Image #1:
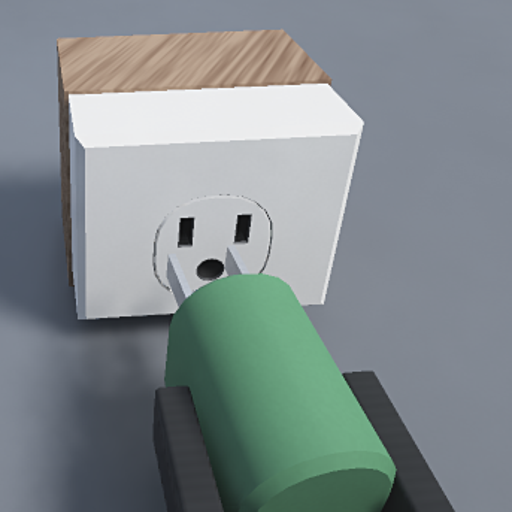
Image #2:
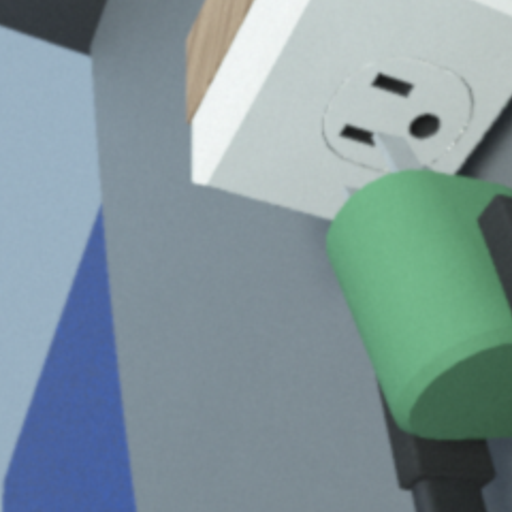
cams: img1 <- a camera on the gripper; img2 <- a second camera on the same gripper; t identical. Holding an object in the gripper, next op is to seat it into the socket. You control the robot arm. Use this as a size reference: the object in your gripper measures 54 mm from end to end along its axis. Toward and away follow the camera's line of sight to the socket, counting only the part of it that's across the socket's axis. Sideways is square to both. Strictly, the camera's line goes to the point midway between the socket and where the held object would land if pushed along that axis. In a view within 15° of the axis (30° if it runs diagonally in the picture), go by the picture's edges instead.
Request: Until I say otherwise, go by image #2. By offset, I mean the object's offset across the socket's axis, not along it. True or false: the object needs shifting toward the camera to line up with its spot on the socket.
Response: True

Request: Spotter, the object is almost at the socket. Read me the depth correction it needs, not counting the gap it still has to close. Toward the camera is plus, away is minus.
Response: +4.0 mm

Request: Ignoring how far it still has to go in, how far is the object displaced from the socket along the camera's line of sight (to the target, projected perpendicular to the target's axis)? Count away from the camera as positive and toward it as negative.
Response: +4.0 mm

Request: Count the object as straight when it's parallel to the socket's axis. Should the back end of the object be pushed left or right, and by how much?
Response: Left, 8.5°

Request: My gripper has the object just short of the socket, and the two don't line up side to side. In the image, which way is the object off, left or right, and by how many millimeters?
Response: Left, 3.7 mm

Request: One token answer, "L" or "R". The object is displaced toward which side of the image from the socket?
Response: L
